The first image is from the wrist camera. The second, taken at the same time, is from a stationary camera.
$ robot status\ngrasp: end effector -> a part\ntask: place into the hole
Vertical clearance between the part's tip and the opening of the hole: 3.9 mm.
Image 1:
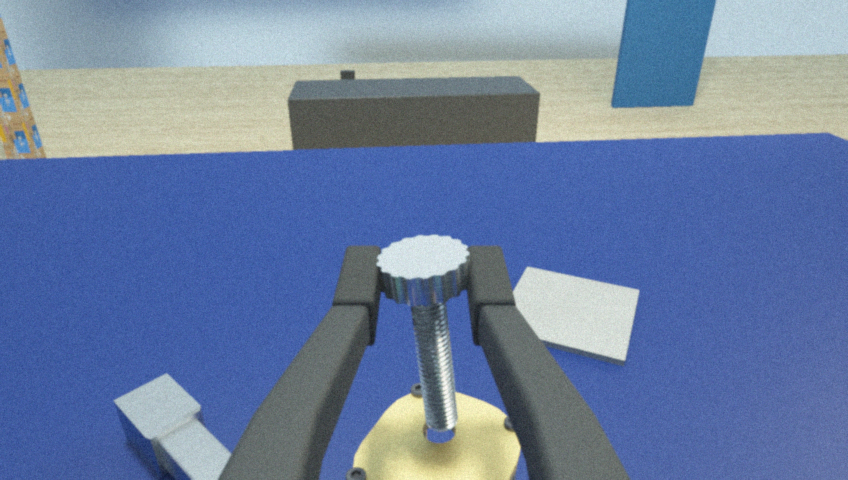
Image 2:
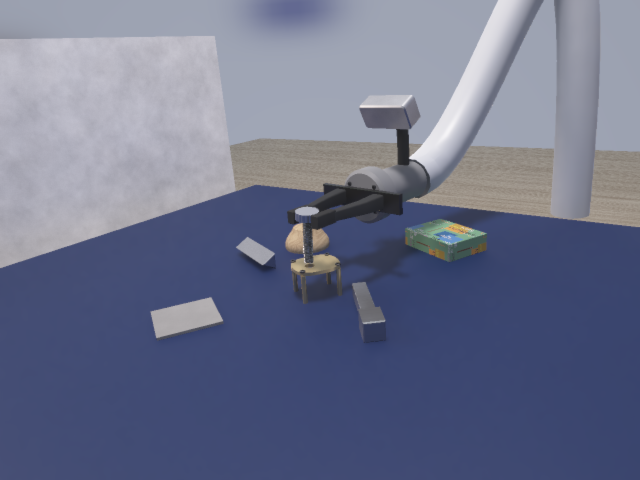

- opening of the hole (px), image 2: (309, 265)
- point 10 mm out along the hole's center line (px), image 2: (308, 256)

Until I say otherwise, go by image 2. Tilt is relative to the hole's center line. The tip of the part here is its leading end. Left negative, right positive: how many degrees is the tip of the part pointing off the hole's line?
-3°

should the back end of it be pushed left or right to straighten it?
left
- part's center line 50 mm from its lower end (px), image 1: (424, 275)
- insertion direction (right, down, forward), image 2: [0.08, 0.94, 0.32]
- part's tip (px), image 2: (308, 262)
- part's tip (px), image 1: (441, 420)
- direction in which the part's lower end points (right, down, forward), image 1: [0.10, 0.89, 0.43]
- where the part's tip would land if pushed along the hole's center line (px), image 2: (309, 265)

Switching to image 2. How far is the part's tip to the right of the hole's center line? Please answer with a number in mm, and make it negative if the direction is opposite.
-1

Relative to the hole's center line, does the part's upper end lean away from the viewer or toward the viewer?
toward

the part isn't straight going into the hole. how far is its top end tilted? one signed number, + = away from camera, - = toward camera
-5°
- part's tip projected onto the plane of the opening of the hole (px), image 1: (441, 429)
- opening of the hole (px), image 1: (439, 429)
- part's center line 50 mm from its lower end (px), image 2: (307, 216)

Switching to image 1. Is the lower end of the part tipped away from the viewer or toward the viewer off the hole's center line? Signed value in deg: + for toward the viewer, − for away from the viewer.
+1

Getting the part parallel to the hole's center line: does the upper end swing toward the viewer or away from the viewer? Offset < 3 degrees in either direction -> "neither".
neither
